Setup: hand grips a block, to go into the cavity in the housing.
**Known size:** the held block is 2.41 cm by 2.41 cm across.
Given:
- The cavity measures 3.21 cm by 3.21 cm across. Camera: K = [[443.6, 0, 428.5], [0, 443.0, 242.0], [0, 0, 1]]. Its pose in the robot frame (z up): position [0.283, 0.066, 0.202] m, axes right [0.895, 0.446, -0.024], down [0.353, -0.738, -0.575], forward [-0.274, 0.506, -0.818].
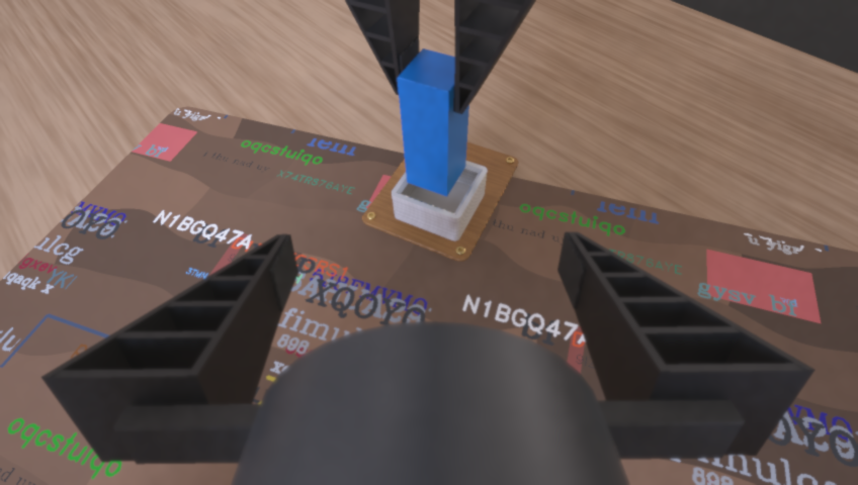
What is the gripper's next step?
It's lined up and straight, so push it straight in.
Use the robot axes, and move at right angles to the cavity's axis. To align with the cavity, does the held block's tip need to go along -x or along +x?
+x
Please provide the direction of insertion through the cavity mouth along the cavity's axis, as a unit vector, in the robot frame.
[0.00, 0.00, -1.00]
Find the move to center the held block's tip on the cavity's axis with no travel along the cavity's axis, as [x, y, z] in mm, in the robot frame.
[2.9, -1.6, 0.0]
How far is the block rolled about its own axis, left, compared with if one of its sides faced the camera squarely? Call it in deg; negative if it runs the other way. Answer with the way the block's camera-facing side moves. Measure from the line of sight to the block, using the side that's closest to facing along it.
26
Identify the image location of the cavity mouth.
(440, 180)
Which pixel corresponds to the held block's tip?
(436, 175)
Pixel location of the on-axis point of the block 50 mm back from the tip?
(435, 98)
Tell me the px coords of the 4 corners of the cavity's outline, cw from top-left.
(427, 153), (478, 170), (454, 211), (400, 191)
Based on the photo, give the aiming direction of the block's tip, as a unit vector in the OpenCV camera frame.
[0.02, 0.57, 0.82]
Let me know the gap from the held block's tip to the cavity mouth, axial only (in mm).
2 mm
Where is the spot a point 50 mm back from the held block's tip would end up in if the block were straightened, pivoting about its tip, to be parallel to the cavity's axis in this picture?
(435, 98)
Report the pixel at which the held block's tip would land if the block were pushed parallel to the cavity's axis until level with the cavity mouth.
(436, 177)
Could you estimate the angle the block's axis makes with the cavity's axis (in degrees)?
0 deg
